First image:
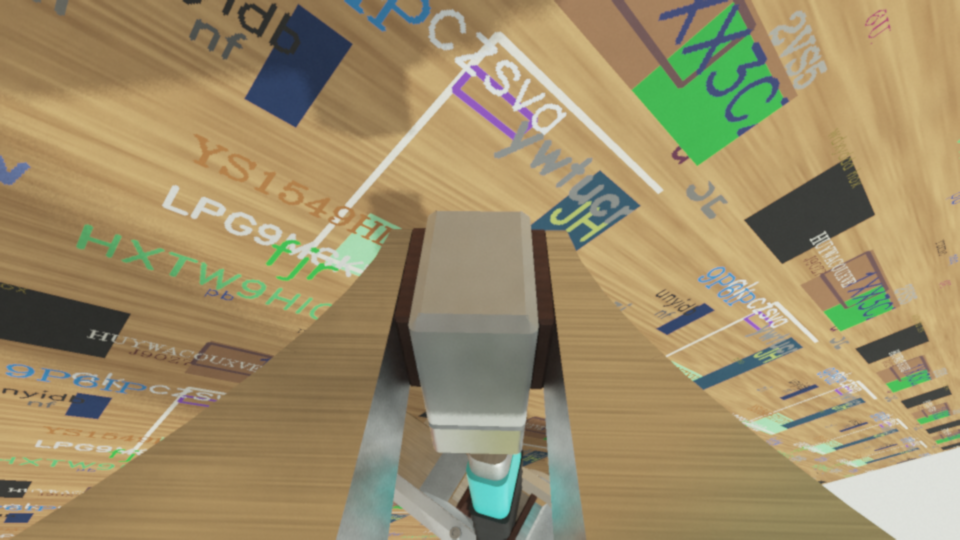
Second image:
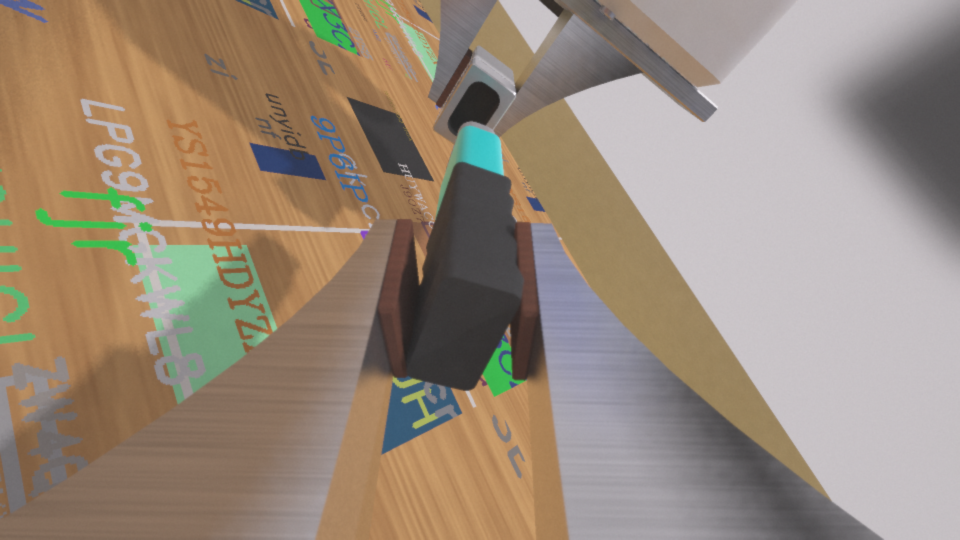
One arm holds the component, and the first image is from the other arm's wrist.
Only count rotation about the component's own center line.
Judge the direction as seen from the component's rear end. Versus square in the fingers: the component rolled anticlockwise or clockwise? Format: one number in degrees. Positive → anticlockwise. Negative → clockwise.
-18.6
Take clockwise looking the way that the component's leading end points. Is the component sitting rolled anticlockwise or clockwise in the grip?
Clockwise
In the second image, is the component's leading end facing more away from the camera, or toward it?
Away
